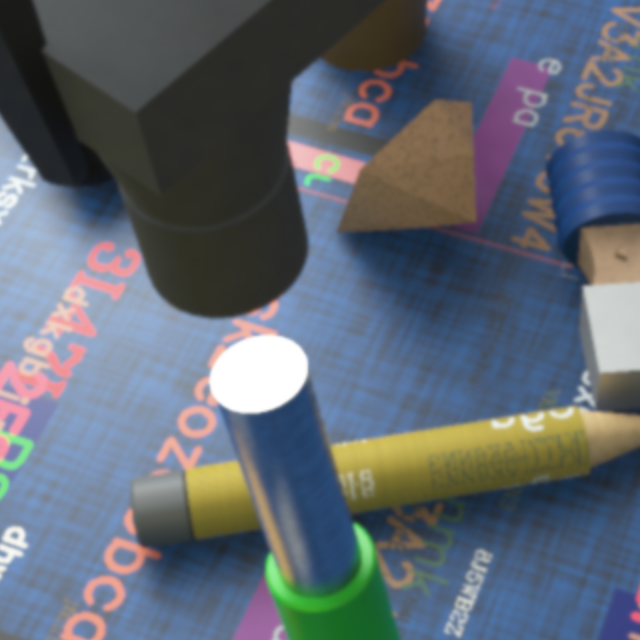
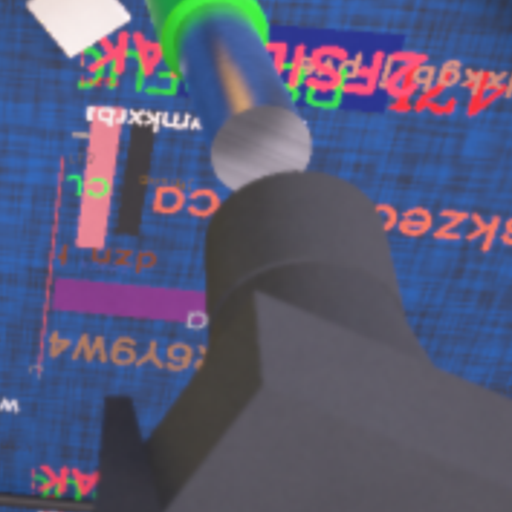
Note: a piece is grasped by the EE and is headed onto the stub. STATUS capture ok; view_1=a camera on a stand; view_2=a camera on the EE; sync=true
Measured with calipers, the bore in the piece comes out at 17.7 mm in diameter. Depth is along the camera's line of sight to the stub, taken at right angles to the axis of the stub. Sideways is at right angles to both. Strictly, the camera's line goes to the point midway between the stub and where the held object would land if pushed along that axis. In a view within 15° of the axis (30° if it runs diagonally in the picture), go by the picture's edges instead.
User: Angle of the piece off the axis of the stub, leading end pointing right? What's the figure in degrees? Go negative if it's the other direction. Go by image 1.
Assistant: -2

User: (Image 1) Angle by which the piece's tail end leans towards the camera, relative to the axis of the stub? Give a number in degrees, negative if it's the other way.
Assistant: +8

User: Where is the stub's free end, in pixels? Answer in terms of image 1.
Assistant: (258, 373)

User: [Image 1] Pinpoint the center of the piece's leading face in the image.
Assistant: (227, 252)

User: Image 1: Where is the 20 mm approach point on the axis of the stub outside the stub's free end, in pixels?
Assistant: (232, 293)

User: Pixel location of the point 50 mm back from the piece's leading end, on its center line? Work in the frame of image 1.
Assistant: (168, 31)

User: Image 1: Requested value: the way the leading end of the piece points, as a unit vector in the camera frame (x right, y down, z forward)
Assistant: [0.07, 0.62, 0.78]

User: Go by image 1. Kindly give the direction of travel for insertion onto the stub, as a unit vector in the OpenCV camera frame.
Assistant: [0.15, 0.71, 0.68]

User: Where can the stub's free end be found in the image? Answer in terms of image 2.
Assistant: (261, 151)

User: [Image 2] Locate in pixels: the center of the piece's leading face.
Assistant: (293, 244)

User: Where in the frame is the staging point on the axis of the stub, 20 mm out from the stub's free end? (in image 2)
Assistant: (283, 203)

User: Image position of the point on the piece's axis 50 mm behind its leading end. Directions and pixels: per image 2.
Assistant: (324, 479)

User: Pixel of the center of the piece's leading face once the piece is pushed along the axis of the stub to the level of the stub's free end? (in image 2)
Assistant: (259, 160)

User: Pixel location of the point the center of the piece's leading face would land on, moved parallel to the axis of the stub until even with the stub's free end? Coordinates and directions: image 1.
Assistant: (267, 375)

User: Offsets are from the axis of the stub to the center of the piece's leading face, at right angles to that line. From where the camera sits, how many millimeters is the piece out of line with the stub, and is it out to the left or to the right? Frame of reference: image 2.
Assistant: 0.9 mm, to the left

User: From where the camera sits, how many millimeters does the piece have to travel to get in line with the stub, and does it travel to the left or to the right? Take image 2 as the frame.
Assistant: 0.9 mm, to the right

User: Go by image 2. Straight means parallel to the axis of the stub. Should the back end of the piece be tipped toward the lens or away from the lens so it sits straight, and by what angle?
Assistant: Toward the lens, 3°

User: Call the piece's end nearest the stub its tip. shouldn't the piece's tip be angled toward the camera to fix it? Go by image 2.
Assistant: no
